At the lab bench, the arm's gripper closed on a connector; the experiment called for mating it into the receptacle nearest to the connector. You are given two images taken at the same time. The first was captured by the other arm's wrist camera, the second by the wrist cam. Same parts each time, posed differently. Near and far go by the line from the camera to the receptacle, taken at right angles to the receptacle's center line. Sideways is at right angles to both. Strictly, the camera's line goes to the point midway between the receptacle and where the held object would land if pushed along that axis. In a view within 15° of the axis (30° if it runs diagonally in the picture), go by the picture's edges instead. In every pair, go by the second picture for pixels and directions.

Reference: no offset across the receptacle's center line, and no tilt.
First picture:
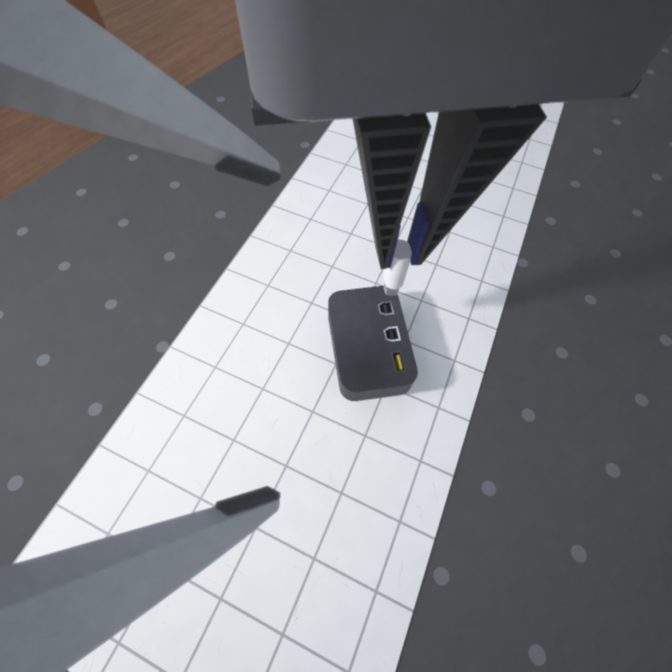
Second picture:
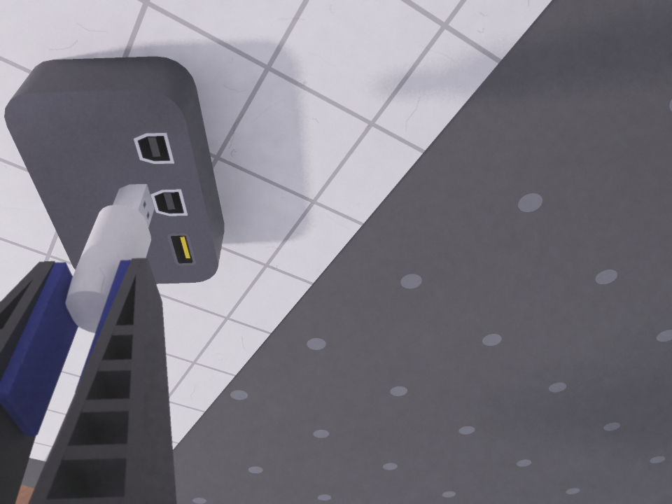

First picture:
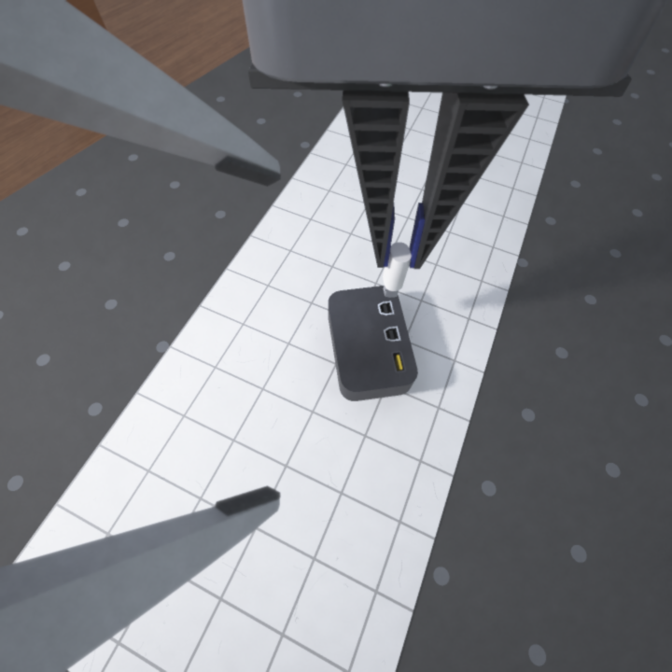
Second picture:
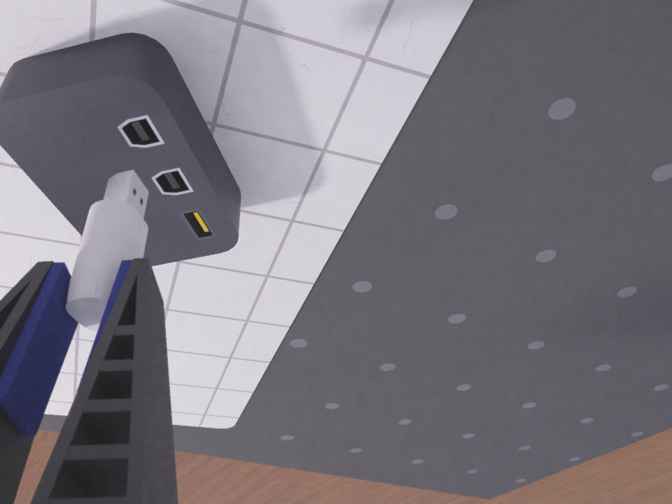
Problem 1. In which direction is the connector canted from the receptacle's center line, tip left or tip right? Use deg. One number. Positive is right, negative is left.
-0.2

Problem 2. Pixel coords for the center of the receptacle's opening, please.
(140, 133)

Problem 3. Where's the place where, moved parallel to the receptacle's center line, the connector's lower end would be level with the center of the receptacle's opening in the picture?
(139, 132)
